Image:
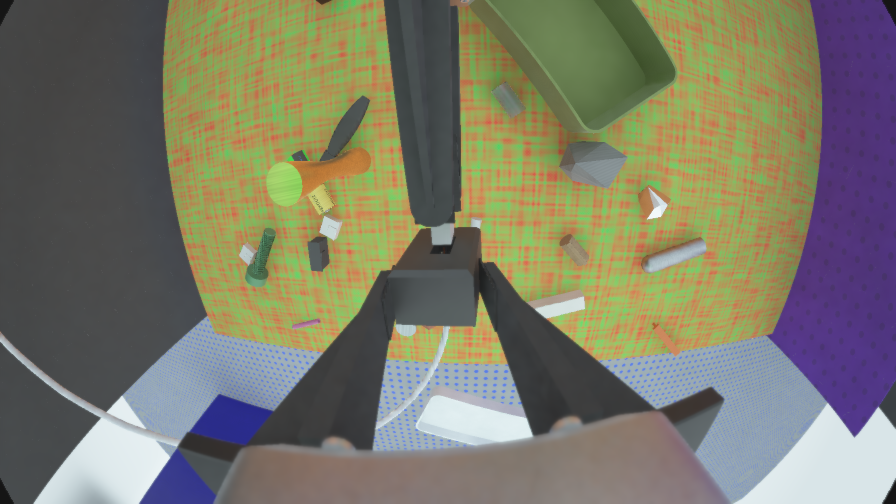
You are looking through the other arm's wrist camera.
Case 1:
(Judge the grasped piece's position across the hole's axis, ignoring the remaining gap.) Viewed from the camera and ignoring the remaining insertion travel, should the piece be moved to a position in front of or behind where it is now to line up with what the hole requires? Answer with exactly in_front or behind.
in_front
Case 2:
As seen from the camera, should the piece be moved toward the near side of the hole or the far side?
near
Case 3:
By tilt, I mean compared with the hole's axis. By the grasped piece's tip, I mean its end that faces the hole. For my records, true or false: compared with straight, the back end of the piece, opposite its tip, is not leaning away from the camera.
False
